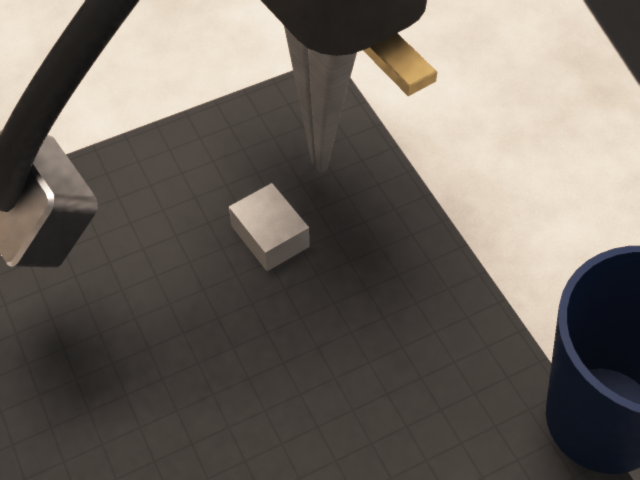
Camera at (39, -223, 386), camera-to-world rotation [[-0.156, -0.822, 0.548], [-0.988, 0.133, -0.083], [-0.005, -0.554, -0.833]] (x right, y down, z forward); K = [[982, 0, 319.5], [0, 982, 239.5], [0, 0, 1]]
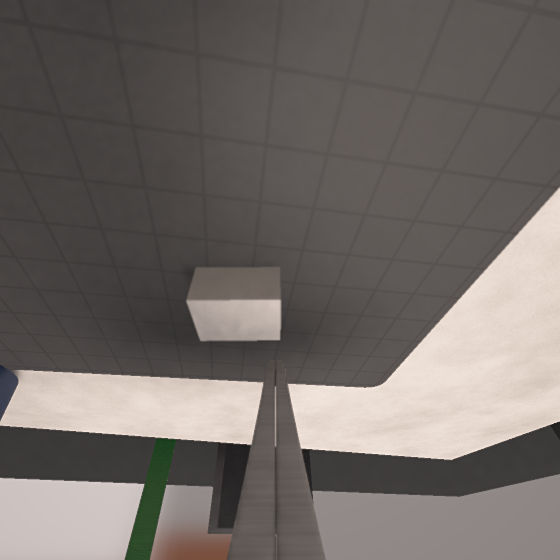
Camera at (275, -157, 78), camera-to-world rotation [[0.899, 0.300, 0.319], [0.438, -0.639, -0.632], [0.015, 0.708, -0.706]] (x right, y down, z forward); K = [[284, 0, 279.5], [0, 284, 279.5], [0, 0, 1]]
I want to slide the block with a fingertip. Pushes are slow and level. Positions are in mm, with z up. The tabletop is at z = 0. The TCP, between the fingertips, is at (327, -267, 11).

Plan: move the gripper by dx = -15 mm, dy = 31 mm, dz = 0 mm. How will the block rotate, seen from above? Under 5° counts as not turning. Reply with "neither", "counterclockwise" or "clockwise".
counterclockwise

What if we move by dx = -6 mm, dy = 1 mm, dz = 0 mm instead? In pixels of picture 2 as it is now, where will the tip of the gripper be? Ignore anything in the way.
(264, 357)

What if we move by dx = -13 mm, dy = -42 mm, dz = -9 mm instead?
(224, 375)
